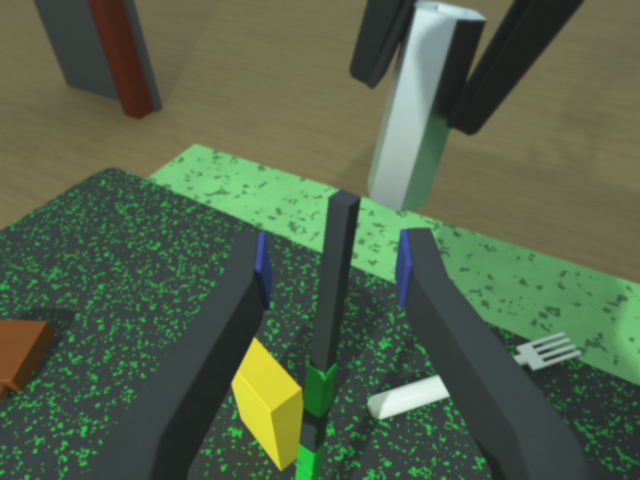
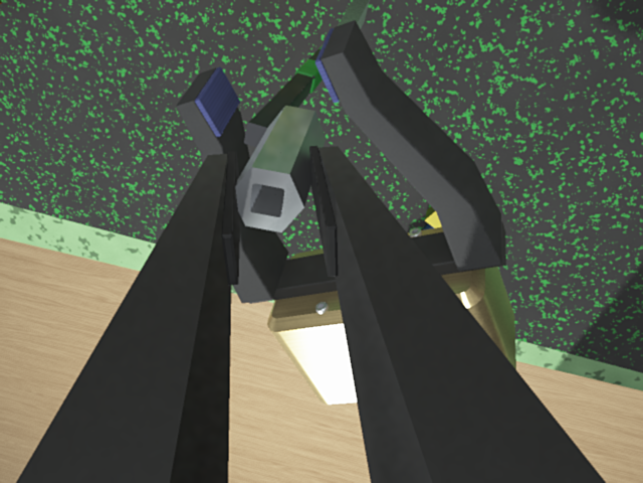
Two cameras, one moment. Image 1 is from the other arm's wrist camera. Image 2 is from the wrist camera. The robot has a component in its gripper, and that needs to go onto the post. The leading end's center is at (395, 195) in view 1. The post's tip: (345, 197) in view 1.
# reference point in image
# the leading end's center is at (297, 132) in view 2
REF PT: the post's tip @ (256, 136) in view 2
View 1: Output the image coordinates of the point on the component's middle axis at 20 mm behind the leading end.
(416, 119)

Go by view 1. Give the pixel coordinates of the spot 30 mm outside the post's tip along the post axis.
(361, 75)

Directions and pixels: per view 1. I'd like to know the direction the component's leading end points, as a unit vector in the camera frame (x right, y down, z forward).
[-0.14, 0.79, 0.59]

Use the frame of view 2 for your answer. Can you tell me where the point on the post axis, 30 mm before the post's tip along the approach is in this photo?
(221, 176)

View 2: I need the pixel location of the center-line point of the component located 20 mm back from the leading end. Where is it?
(284, 160)

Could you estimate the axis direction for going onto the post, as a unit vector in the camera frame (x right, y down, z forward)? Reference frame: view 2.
[0.18, -0.44, 0.88]

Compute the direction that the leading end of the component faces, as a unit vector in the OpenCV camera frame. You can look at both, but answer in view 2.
[0.11, -0.47, 0.88]

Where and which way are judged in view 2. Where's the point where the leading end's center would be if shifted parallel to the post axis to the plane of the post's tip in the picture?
(299, 129)

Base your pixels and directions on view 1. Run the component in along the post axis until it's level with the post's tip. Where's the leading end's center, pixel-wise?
(393, 204)

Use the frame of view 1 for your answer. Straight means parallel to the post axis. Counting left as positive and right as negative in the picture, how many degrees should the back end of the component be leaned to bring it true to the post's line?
3.6°

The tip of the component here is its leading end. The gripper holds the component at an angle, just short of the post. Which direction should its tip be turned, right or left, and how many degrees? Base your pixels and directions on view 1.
Right, 3.6 degrees

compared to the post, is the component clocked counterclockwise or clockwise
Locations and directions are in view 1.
counterclockwise

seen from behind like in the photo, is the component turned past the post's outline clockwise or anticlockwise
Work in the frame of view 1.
anticlockwise

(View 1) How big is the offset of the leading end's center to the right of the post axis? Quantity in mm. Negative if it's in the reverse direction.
12

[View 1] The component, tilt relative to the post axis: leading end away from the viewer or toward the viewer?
away

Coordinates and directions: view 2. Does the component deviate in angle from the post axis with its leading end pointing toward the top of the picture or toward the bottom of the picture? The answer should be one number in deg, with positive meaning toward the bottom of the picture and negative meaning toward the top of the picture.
-1.5

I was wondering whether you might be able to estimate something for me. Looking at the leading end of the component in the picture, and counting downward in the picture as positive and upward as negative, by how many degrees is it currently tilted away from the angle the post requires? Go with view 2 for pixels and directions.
-1.5°

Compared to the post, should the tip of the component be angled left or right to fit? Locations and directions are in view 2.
Right.

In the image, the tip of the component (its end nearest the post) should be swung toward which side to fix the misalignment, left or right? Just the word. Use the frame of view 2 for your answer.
right
